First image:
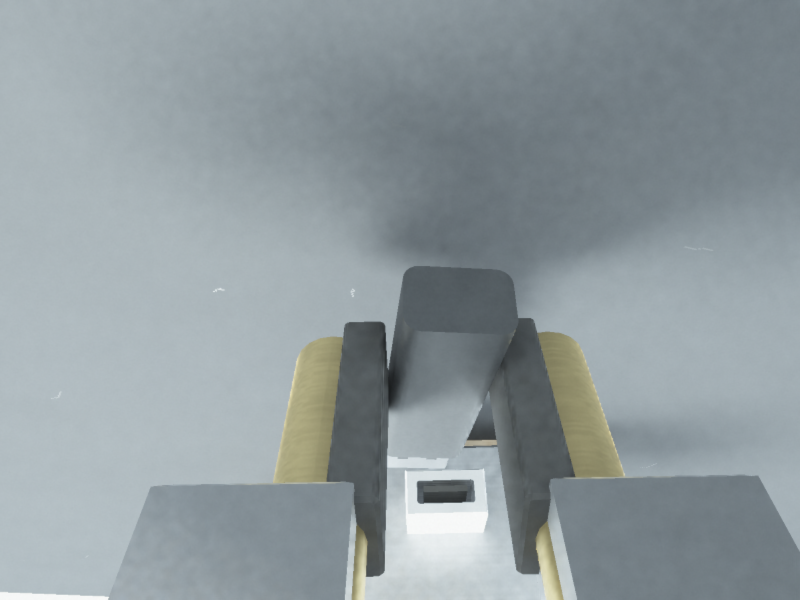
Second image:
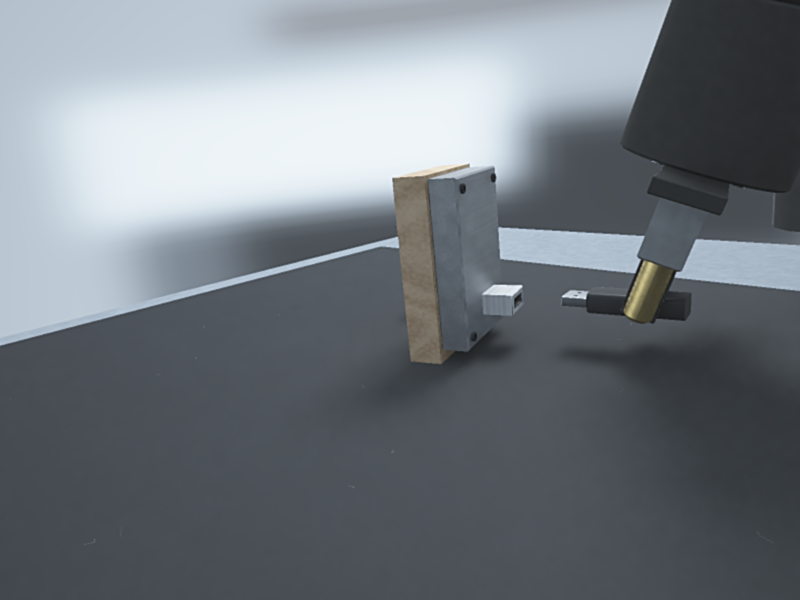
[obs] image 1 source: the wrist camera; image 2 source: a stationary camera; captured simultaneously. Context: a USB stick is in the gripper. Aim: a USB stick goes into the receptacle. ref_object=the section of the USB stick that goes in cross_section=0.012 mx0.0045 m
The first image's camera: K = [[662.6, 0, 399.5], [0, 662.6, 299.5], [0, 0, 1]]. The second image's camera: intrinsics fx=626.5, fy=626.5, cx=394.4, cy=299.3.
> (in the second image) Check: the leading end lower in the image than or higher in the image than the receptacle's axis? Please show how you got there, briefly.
Leading end at (565, 297), receptacle at (517, 300)
Gap along the axis ≈ 21.5 mm
Pushed straight in, it lands at (521, 296)
Its miss has a component of 4.0 px up in the image
Scale that way ≈ 2.04 px/mm
Offset = 4.0 / 2.04 = 2.0 mm
So: higher
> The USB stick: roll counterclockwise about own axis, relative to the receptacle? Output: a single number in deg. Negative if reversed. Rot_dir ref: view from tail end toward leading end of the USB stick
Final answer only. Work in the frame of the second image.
-1
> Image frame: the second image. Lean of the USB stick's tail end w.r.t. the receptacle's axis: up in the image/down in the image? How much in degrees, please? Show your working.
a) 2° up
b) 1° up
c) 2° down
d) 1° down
Leading end at (565, 297)
50 mm back along its center line: (678, 305)
If it were straight, that would be at (680, 301)
The difference has a component of 4.4 px down in the image
At about 2.29 px/mm, that's 4.4 / 2.29 = 1.9 mm
Its tail end leans asin(1.9 / 50) = 2° that way, so its leading end points up in the image
So: c
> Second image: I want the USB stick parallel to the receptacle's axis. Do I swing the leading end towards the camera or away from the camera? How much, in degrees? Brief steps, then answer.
If it were straight, the USB stick would be seen about 77° from end-on
It's seen about 71° from end-on
Its tail end leans 77 - 71 = 6° towards the camera, so its leading end points away from the camera
So: towards, 6°
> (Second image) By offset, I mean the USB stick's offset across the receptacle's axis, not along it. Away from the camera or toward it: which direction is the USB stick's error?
Away from the camera.
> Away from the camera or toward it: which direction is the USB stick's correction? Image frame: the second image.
Toward the camera.
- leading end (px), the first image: (413, 456)
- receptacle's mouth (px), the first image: (445, 491)
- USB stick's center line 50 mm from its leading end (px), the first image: (455, 315)
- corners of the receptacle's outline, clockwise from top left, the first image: (416, 480), (473, 479), (475, 502), (417, 503)
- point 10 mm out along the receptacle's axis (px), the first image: (447, 476)
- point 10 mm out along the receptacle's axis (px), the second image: (538, 301)
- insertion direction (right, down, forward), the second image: [-0.88, -0.03, 0.47]
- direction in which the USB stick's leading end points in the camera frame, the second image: [-0.82, -0.07, 0.57]
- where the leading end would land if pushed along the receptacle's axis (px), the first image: (415, 492)
